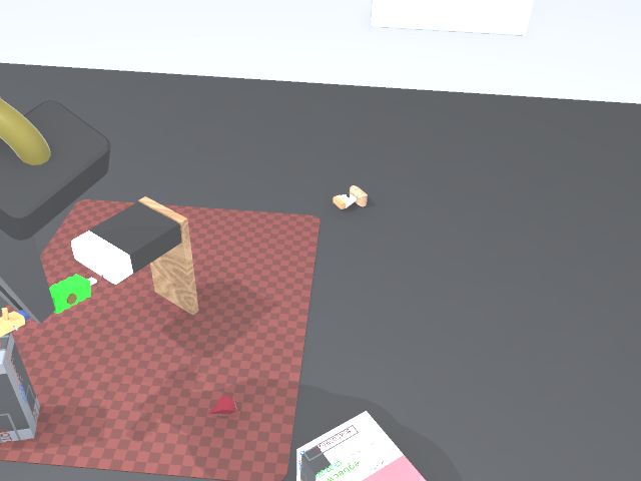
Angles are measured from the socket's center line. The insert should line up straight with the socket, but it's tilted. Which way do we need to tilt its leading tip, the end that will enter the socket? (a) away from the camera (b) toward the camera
b
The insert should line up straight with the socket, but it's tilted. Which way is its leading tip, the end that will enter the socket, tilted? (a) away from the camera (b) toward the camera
a
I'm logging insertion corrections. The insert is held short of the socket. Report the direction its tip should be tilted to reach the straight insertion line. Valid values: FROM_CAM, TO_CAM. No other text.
TO_CAM
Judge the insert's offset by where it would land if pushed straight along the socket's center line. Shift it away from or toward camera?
Away
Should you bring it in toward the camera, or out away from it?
Out away from it
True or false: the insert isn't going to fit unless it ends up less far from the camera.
False
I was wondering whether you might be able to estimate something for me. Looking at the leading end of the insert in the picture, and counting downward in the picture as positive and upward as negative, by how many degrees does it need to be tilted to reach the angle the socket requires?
-5°
